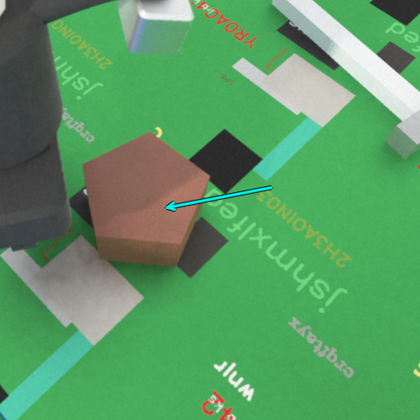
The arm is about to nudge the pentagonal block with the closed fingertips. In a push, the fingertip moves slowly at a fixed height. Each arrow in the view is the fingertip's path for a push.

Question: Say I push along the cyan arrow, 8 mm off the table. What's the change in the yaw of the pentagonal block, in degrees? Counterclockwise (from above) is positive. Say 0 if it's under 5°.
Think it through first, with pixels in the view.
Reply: The push goes from [271, 187] to [167, 207].
In the view, it goes mostly left.
The center of mass is at [143, 202]. Projected to the push's height, it's at [143, 210].
The push's line passes through the center of mass.
Pushing left, through the center of mass, slides it with almost no turn.
Answer: 0
